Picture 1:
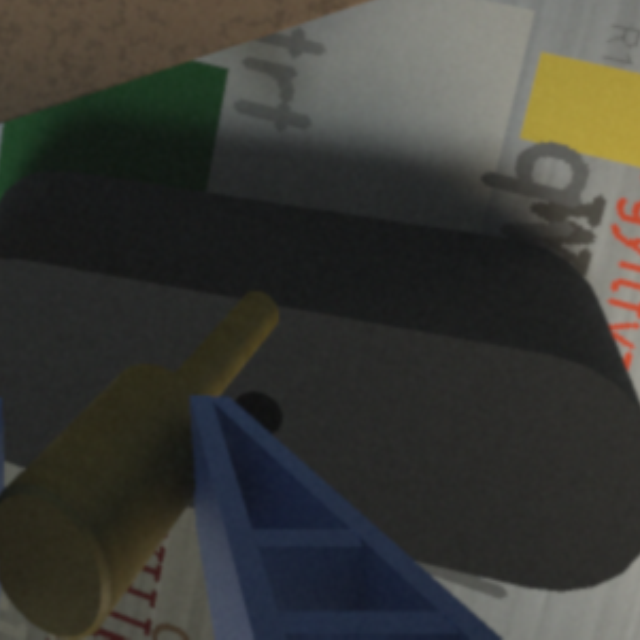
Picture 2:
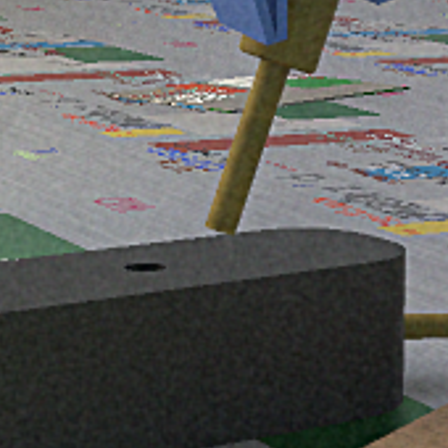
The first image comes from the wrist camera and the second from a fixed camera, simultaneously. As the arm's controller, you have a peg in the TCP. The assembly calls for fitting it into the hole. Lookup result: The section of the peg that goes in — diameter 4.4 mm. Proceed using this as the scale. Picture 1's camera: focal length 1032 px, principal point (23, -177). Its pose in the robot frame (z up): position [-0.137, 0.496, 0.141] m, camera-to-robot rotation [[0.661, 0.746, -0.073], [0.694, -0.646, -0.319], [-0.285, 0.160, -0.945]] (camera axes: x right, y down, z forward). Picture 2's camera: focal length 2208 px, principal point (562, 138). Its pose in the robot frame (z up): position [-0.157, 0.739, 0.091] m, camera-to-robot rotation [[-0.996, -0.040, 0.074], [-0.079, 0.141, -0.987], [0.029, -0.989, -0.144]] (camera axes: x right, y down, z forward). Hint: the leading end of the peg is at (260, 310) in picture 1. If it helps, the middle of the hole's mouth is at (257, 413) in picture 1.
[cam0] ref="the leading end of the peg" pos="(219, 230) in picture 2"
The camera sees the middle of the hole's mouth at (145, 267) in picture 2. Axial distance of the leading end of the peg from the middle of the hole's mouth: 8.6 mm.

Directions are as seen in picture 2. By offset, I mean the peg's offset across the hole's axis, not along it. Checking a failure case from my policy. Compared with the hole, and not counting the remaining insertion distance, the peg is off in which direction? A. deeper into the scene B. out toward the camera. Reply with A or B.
B
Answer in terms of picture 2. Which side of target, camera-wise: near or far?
Near.
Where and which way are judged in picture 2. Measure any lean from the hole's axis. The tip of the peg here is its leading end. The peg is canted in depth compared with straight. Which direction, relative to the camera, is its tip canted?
Toward the camera
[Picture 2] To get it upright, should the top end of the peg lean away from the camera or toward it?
toward
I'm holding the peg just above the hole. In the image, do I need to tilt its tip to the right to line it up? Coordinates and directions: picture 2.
Yes
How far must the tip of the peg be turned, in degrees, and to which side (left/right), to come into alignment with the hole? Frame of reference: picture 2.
17.9 degrees, right
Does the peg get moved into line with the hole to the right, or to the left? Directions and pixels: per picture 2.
left
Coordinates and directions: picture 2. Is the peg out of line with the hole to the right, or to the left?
right
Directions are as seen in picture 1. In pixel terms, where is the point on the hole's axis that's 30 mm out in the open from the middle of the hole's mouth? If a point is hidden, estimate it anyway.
(235, 633)
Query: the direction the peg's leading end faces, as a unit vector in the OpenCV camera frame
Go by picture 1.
[0.55, -0.03, 0.83]
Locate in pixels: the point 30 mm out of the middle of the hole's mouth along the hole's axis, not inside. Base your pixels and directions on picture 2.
(145, 63)
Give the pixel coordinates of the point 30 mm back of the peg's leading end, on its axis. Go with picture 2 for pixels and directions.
(288, 25)
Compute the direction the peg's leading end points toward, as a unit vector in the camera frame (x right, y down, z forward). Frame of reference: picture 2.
[-0.32, 0.95, 0.02]
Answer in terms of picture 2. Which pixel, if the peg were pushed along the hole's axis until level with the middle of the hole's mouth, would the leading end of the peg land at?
(219, 291)
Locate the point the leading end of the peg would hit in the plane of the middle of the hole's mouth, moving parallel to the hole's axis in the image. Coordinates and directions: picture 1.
(264, 266)
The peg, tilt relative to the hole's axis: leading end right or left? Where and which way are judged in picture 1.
right
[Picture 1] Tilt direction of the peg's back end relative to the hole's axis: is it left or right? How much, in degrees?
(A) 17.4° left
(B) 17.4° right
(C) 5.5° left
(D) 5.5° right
A
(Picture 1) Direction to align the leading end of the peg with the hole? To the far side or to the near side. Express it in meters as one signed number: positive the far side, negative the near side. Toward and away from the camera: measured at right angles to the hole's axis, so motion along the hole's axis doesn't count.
0.020
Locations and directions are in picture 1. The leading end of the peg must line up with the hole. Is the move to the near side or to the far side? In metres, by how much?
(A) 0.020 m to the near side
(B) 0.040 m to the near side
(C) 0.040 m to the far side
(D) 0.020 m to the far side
D
